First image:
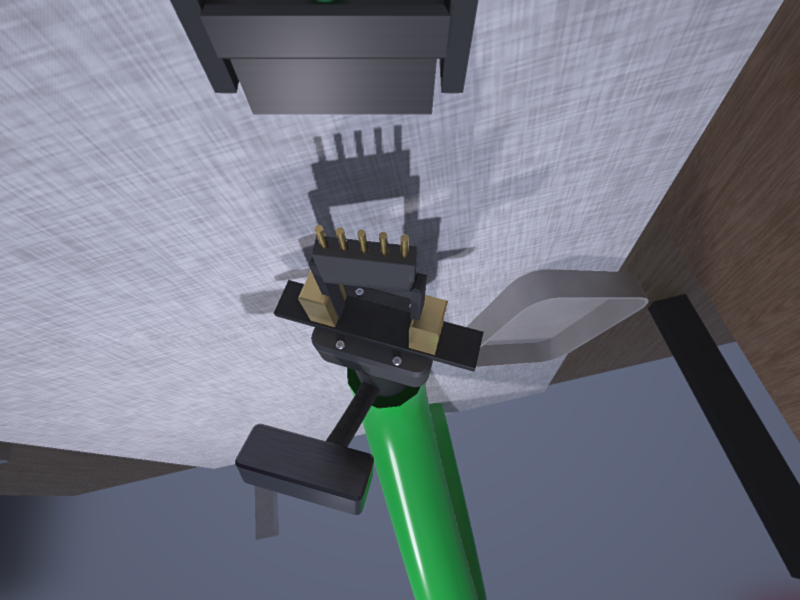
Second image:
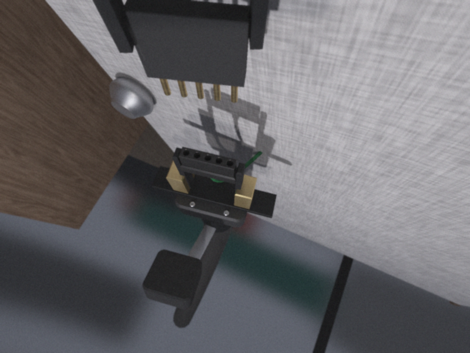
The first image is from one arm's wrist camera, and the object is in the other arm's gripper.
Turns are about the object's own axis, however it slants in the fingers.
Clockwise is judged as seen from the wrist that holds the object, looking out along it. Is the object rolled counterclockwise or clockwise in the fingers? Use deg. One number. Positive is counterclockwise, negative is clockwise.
-9
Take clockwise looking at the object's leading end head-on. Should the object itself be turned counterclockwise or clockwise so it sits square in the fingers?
Clockwise
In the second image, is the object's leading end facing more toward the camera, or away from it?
Away
